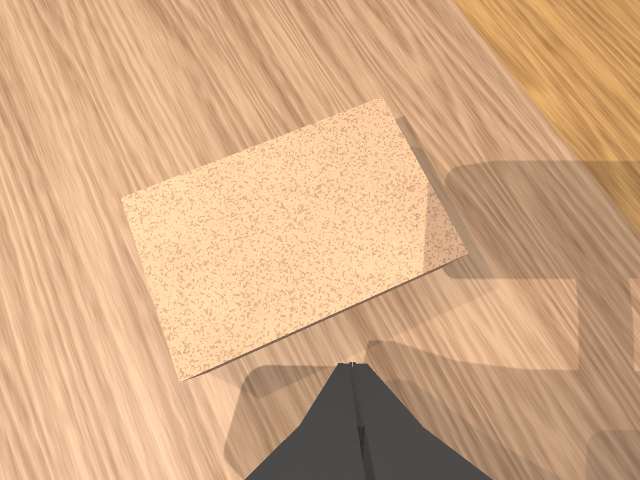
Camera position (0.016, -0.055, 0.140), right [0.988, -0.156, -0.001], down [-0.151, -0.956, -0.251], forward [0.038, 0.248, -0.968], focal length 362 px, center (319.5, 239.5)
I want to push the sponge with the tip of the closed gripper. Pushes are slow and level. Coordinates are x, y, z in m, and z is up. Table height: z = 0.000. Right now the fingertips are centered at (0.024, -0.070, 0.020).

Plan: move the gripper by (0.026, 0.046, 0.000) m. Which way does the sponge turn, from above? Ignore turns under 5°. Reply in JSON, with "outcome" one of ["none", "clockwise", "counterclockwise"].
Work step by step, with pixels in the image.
The push goes from (351, 378) to (402, 225).
In the image, it goes mostly up.
The center of mass is at (294, 235). Projected to the push's height, it's at (292, 230).
The push's line passes right of the center of mass.
Pushing up, right of the center of mass, turns it counterclockwise.
Answer: {"outcome": "counterclockwise"}
